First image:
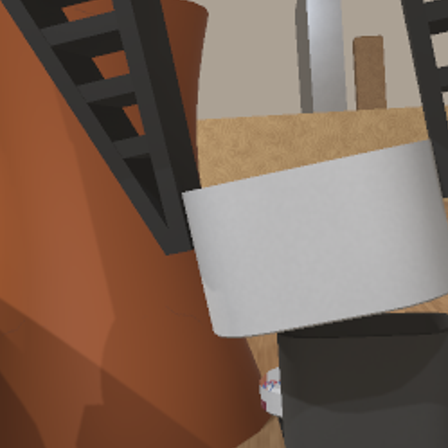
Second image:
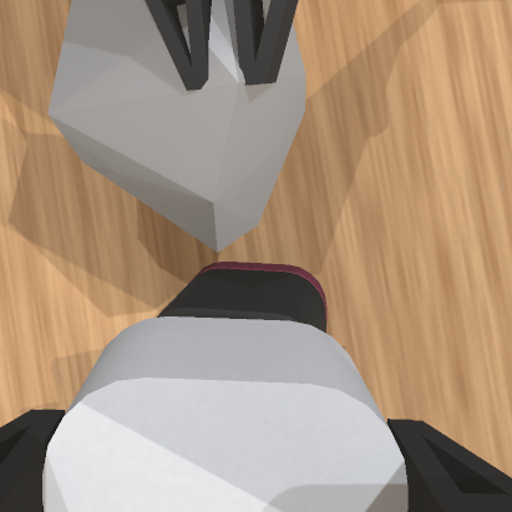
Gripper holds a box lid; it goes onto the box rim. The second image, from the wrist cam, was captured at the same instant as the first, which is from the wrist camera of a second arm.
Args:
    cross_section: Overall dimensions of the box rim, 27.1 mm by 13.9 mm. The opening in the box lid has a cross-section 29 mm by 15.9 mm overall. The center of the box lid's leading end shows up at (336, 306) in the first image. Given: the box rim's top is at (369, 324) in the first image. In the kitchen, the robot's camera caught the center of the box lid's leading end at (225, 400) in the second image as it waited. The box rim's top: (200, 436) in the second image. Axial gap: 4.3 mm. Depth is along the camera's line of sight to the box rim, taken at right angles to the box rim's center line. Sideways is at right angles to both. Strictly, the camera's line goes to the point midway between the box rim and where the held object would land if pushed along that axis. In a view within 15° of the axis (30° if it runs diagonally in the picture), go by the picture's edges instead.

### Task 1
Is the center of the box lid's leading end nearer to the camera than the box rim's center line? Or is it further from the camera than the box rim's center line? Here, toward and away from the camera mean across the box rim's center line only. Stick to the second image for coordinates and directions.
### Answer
nearer
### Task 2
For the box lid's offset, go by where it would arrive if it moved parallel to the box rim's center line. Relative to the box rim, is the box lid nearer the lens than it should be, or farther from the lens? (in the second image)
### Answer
Nearer
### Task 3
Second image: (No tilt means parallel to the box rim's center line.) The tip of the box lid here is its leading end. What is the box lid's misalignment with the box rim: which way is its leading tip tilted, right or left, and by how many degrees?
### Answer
Left, 8 degrees
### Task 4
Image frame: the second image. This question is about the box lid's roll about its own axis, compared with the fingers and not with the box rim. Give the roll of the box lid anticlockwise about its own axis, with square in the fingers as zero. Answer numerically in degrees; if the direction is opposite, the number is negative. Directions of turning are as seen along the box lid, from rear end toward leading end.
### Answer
-1
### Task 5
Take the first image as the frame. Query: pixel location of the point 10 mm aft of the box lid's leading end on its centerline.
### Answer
(321, 235)
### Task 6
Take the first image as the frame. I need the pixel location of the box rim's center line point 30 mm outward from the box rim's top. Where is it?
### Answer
(357, 116)
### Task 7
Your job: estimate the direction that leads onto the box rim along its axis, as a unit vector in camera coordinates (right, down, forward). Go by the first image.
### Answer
[0.06, 0.99, 0.11]
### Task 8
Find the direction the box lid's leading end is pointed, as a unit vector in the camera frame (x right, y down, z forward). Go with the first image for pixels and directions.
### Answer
[0.21, 0.97, 0.08]
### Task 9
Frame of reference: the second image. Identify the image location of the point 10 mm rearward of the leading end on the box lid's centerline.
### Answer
(224, 440)
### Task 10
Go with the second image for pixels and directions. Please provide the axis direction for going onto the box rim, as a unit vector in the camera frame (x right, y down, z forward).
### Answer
[0.17, 0.01, 0.99]
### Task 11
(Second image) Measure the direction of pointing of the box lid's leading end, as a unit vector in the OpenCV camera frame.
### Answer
[0.02, 0.00, 1.00]
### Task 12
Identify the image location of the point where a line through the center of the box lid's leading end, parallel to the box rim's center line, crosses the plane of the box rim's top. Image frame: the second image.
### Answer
(230, 387)
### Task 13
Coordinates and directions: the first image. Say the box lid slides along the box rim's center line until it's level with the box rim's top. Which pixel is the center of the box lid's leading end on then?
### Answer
(338, 337)
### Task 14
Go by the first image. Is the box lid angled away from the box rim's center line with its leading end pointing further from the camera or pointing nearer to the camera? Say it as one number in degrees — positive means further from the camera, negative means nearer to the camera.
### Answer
-1
